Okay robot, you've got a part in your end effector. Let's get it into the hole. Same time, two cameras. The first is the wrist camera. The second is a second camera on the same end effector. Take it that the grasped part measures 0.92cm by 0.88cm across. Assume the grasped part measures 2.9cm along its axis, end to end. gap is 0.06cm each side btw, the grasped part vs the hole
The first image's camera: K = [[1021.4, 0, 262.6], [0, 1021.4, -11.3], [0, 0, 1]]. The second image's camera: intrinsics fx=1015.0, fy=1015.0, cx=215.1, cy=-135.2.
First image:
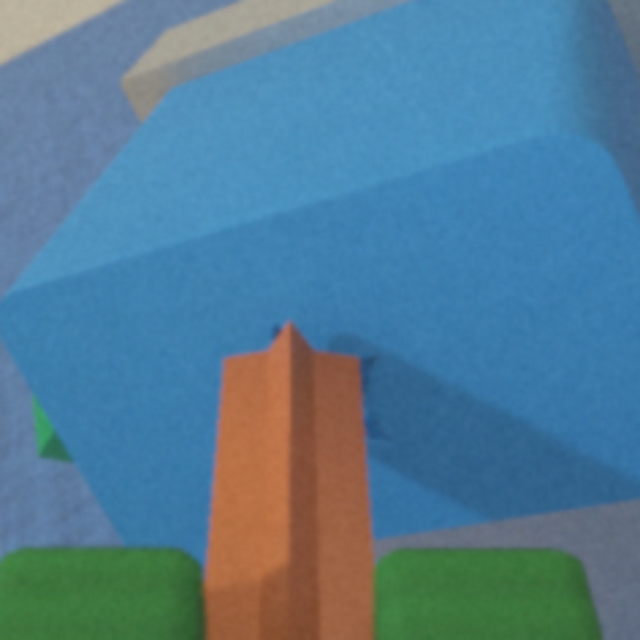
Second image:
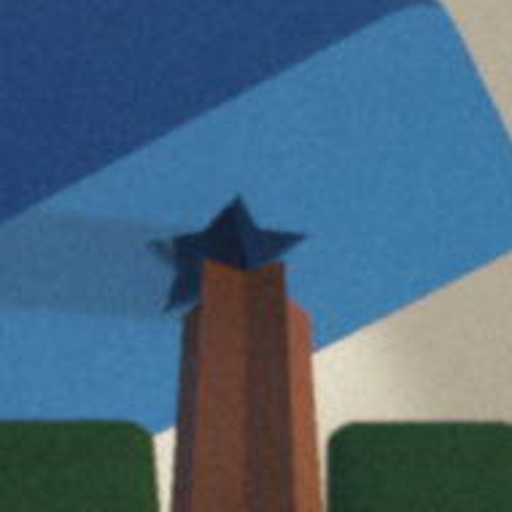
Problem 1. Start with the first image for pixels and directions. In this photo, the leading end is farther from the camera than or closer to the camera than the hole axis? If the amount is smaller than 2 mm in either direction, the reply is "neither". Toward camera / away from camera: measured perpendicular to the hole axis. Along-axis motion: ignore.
closer
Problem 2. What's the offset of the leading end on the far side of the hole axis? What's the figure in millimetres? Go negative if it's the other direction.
-2.6
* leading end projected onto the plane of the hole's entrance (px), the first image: [294, 360]
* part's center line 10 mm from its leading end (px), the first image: [291, 492]
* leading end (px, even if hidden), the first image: [291, 369]
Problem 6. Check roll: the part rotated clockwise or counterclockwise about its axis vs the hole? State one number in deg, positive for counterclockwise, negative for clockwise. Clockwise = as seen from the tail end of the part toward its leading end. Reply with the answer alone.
-25
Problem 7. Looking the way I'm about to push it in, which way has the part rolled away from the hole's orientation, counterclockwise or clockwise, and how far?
Clockwise, 25°.
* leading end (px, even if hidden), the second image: [245, 295]
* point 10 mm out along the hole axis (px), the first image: [279, 510]
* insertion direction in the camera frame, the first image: [0.26, -0.34, 0.91]
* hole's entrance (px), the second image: [224, 259]
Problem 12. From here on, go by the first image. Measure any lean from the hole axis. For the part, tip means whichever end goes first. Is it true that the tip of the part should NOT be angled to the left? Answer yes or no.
yes
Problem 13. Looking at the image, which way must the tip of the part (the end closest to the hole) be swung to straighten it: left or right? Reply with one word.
right
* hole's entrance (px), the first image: [313, 397]
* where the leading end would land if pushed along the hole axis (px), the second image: [242, 284]
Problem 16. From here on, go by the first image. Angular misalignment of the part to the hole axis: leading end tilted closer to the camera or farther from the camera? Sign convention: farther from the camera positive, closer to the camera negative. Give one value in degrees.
-1
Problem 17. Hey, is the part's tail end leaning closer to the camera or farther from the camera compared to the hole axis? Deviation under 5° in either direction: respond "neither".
neither
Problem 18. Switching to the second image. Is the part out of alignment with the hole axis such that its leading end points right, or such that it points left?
right
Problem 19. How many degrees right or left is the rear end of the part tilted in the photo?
12° left.
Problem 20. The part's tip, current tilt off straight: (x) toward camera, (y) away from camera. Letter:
y
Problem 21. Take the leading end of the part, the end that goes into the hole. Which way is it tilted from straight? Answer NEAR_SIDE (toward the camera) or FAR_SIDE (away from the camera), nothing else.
FAR_SIDE
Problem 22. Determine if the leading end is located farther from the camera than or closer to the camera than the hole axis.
farther
